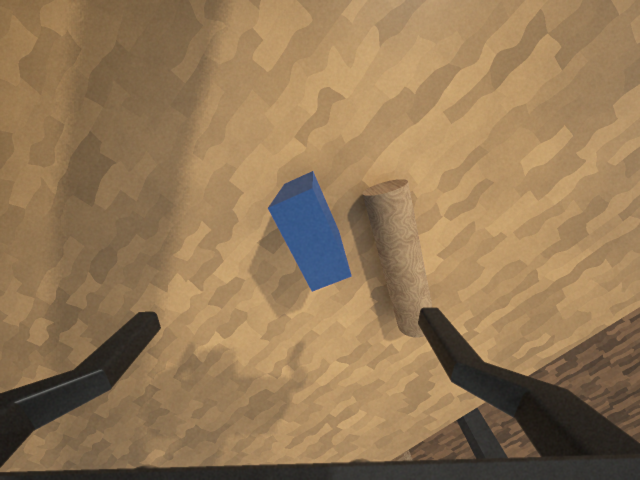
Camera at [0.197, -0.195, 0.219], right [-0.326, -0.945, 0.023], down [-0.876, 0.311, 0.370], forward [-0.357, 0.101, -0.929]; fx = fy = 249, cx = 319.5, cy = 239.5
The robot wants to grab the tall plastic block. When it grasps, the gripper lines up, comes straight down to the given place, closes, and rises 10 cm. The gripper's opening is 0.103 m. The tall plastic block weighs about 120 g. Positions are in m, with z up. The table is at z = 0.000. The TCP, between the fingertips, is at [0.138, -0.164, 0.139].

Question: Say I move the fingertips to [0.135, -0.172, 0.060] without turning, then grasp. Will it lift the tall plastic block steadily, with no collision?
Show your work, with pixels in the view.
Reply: Open fingertips: [238, 244] and [387, 243]
Their height above the table: 0.060 m
Way in: clear.
The fingers overlap it by 0.024 m from their tips.
Width at the pads: 0.031 m
Once gripped, the pads press on it about 20° from head-on.
Weight: about 120 g
Center of mass: [312, 222], 0.011 m horizontally from the middle of where it's gripped
The pads can hold that.
Answer: Yes.
